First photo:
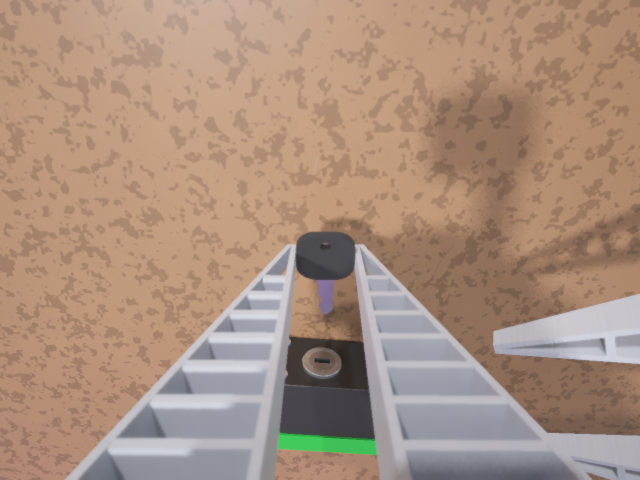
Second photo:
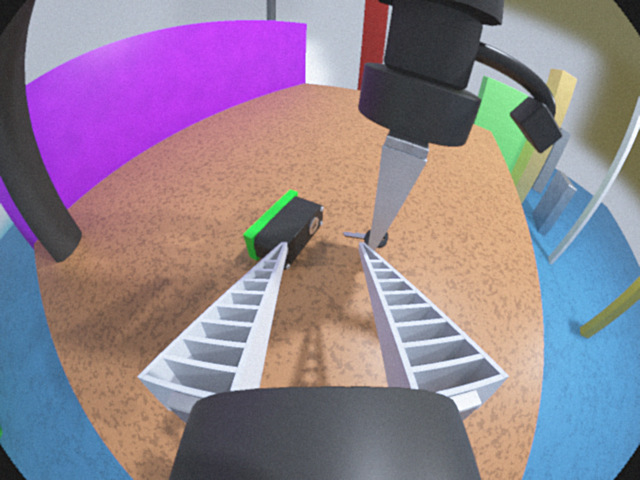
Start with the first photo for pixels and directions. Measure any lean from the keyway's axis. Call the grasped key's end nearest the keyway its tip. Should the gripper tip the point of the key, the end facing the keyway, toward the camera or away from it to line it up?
Toward the camera
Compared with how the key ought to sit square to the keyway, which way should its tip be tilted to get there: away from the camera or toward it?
Toward it
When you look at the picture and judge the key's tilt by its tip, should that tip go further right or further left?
The tip should go further left.
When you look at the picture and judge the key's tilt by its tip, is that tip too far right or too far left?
The tip is too far right.
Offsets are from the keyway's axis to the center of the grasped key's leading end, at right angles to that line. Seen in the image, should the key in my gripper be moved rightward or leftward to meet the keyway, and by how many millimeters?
Rightward, 1.6 mm
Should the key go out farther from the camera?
Yes
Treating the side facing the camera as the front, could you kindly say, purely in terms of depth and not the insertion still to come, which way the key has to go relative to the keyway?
Toward the back
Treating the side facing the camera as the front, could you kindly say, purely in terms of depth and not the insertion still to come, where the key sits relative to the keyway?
In front of it
